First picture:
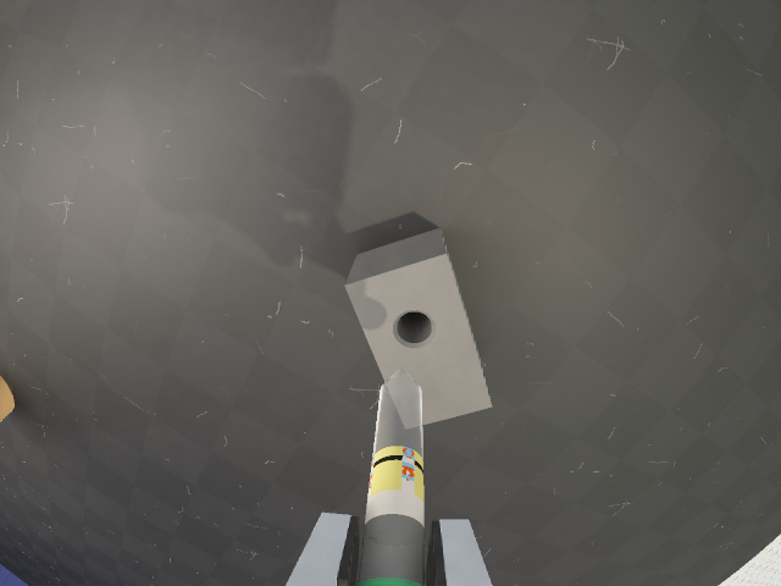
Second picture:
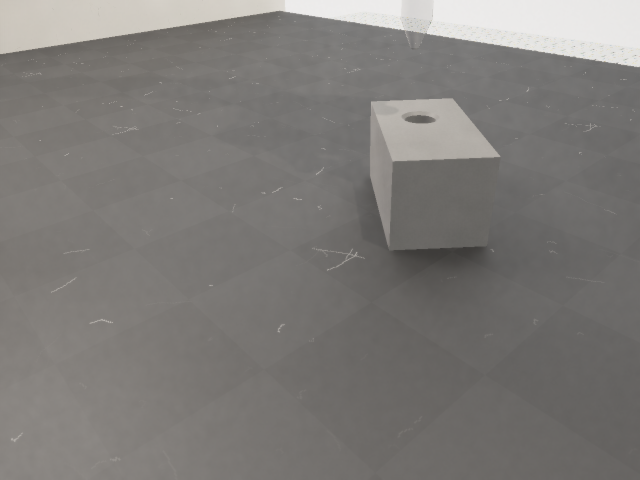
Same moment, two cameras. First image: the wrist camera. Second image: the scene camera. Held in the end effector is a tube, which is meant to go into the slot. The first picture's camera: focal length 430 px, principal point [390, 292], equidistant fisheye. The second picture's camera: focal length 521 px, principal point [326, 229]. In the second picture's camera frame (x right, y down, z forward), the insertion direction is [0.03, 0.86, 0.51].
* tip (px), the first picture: [401, 372]
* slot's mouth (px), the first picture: [414, 329]
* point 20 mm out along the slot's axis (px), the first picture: [414, 352]
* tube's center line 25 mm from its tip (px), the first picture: [399, 416]
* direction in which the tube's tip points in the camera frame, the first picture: [0.05, -0.39, 0.92]
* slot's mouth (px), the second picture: [420, 117]
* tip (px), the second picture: [414, 48]
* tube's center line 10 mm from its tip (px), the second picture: [416, 25]
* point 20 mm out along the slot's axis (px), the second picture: [423, 76]
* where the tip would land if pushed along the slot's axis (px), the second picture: [410, 117]
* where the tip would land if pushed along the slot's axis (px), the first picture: [403, 331]
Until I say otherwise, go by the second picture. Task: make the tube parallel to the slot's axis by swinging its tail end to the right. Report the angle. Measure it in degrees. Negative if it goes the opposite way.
0
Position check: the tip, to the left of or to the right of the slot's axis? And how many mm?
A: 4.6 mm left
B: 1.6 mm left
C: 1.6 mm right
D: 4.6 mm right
A
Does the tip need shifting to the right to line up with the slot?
yes
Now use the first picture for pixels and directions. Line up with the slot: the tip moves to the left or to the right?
right
